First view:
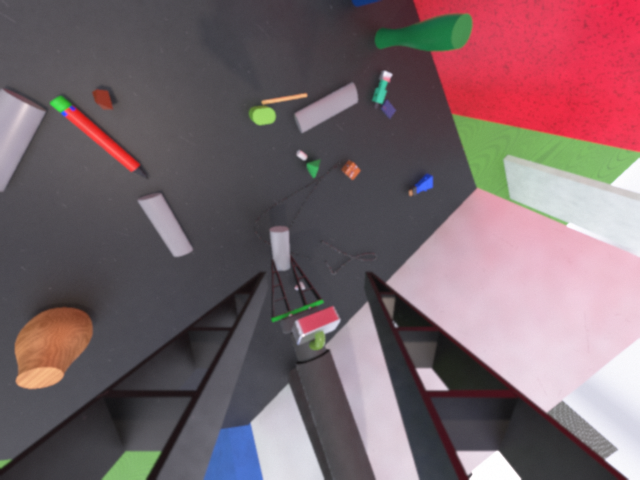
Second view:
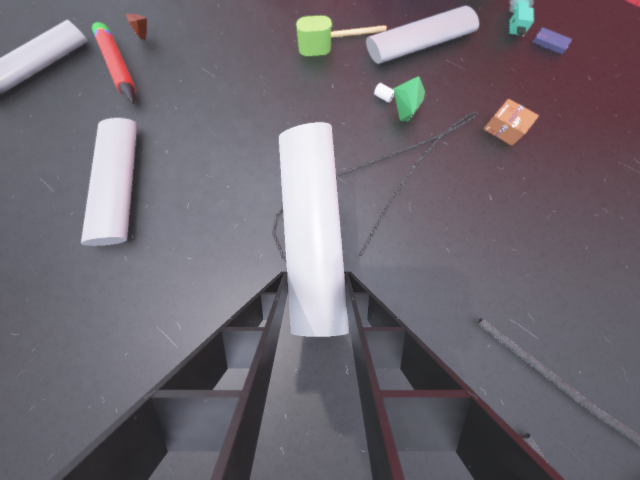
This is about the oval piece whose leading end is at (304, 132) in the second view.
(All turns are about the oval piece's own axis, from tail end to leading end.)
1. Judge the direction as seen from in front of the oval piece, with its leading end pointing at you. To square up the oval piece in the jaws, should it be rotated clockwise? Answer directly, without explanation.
no
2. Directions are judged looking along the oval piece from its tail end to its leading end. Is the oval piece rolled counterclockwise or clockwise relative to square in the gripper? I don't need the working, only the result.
counterclockwise
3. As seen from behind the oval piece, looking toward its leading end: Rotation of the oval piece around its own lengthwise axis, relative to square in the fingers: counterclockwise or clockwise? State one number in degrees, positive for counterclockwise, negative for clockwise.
+19
